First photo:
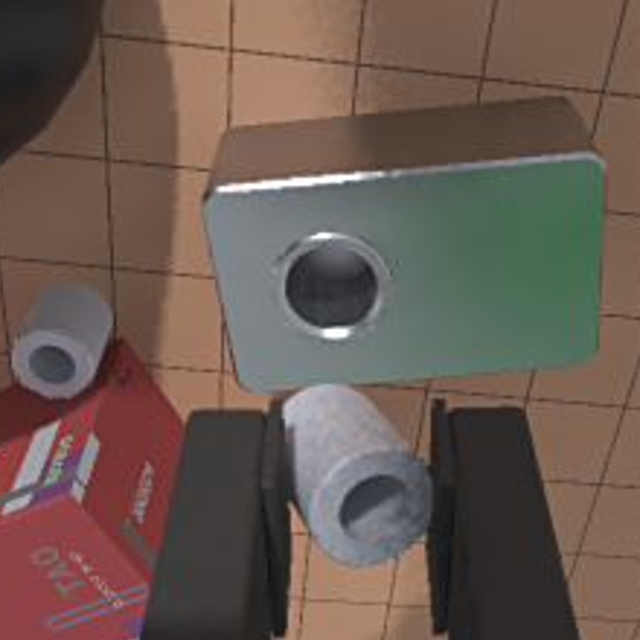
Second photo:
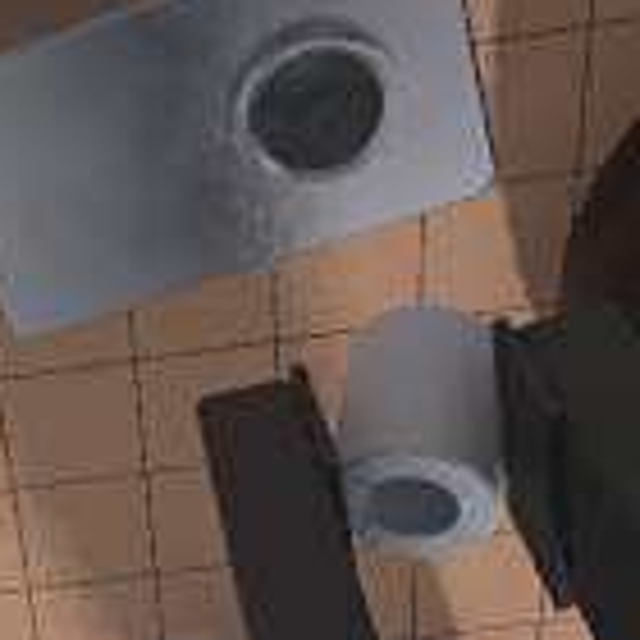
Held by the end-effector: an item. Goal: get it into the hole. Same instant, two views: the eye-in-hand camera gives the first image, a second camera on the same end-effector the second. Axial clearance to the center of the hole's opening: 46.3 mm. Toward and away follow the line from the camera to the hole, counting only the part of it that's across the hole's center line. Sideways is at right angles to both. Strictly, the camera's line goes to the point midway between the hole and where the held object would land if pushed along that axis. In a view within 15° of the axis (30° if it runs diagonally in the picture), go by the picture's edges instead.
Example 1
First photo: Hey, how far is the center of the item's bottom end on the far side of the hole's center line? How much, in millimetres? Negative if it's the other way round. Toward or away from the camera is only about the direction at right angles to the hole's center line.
-4.5

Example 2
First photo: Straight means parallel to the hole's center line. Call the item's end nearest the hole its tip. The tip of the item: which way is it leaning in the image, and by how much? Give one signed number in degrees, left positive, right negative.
19°

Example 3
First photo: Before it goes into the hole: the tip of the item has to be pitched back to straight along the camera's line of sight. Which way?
Toward the lens

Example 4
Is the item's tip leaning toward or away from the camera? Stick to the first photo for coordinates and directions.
It's leaning away from the camera.

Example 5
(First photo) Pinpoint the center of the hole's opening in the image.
(331, 291)

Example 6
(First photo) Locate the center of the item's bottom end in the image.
(323, 440)

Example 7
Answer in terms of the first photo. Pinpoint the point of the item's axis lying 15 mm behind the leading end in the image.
(366, 496)

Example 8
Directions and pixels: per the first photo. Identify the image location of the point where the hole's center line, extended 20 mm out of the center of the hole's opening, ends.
(329, 357)

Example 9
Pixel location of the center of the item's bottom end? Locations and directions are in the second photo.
(427, 361)

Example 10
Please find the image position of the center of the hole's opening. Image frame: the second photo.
(319, 116)

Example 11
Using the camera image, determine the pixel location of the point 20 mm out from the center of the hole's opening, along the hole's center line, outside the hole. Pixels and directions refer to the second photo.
(358, 193)

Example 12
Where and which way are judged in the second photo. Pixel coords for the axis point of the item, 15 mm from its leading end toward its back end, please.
(413, 481)

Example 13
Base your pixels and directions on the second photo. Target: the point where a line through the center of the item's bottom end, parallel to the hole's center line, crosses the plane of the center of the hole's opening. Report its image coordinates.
(326, 151)

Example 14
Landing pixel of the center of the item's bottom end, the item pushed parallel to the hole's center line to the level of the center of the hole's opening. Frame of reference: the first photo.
(329, 265)
